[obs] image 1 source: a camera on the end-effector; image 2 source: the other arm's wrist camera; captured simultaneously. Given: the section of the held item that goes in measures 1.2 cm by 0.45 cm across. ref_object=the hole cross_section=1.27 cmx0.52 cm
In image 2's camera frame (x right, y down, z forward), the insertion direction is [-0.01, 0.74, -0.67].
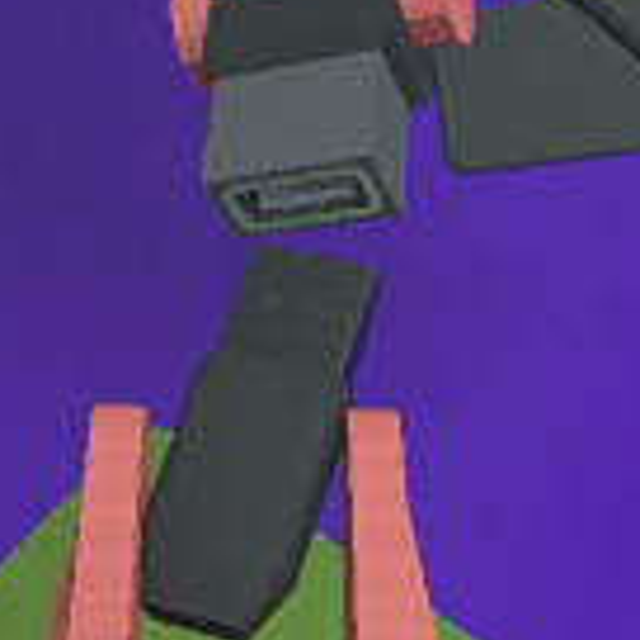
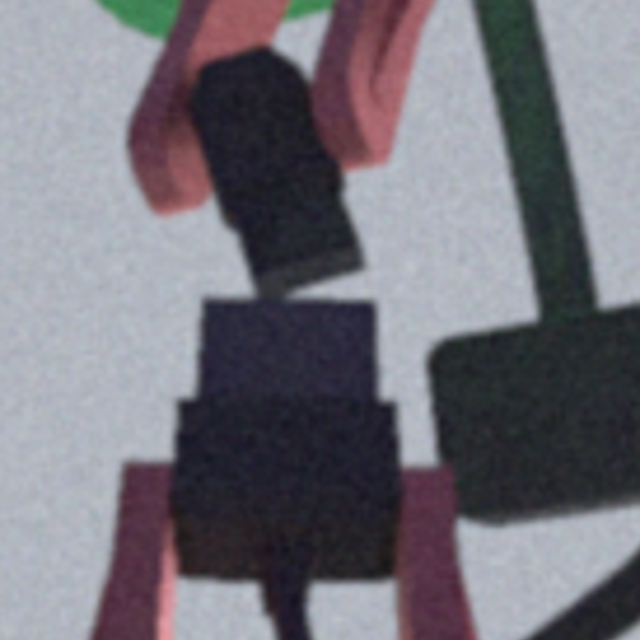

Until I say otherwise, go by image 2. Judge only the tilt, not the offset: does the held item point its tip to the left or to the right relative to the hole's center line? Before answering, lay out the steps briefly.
Tip at [309, 273]
30 mm back along its center line: [248, 98]
If it were straight, that would be at [309, 97]
The difference has a component of 61.1 px to the left
At about 8.67 px/mm, that's 61.1 / 8.67 = 7.0 mm
Its rear end leans asin(7.0 / 30) = 13° that way, so its tip points to the right
Answer: Right
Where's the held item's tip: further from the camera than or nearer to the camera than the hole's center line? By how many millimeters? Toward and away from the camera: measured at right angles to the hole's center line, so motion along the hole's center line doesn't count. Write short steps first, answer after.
Image 2: tip at [309, 273], hole at [288, 331]
Image 1: tip at [319, 266], hole at [302, 199]
Let g be the gap along the axis, d the offset away from image 2's camera, and s the offset to the right in image 2
s ≈ 2.1 mm
In image 2 it looks 5.9 mm out along the axis: 0.71 g - 0.7 d + 0.01 s = 5.9
In image 1 it looks 2.3 mm across the axis (right is positive): -0.41 d + 0.91 s = 2.3
Solving: g = 7.3 mm, d = -0.9 mm
Answer: Nearer, 0.9 mm
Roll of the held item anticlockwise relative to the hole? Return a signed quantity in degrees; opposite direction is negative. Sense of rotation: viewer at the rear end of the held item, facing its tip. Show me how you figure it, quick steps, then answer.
Across its tip, its midline runs from [253, 291] to [365, 256]
Matched to the hole, that would run from [252, 282] to [366, 265]
So it's rolled about 12° clockwise
Answer: -12
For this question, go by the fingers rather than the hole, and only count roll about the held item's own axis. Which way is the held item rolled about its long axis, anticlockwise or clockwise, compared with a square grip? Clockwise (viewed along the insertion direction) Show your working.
Across its tip, its midline runs from [253, 291] to [365, 256]
Square in the fingers, that would run from [257, 299] to [362, 248]
So it's rolled about 12° anticlockwise
Answer: Anticlockwise
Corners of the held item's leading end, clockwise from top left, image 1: [255, 241], [378, 265], [384, 290], [263, 267]
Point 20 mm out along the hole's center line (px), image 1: [282, 380]
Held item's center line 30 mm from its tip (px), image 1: [215, 561]
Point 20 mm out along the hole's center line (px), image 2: [290, 200]
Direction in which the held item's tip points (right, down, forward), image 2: [0.23, 0.73, -0.64]
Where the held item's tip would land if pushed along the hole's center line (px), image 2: [309, 324]
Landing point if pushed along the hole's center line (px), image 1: [325, 202]
